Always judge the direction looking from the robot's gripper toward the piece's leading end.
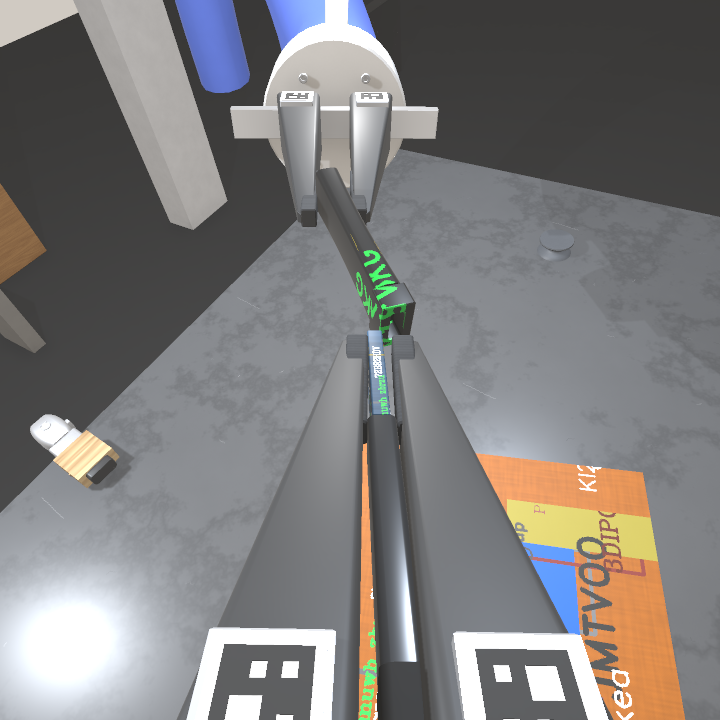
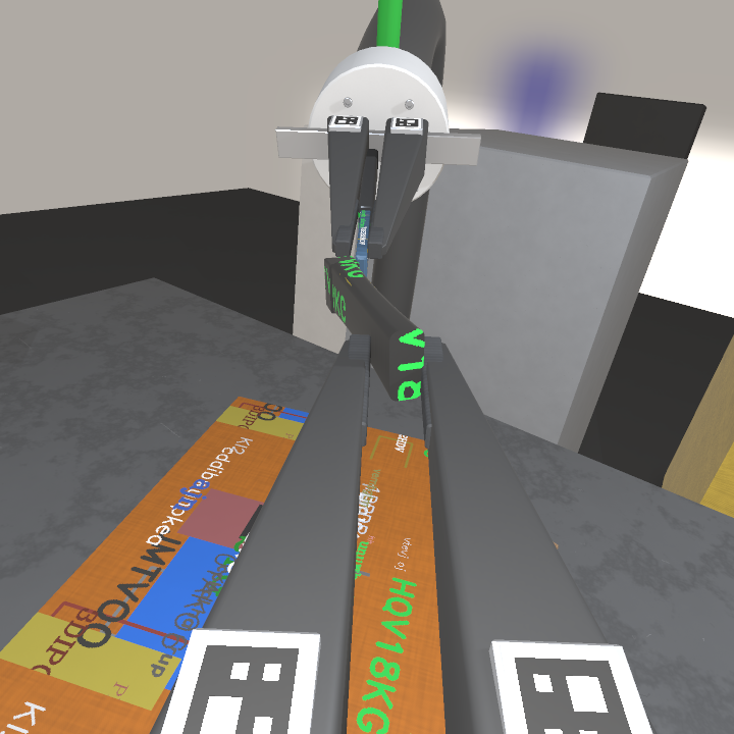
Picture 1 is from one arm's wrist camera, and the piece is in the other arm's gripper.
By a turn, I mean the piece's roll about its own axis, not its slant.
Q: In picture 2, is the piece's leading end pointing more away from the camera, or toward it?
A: Away
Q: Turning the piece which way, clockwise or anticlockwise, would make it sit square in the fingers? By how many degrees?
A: Clockwise, 1.8 degrees
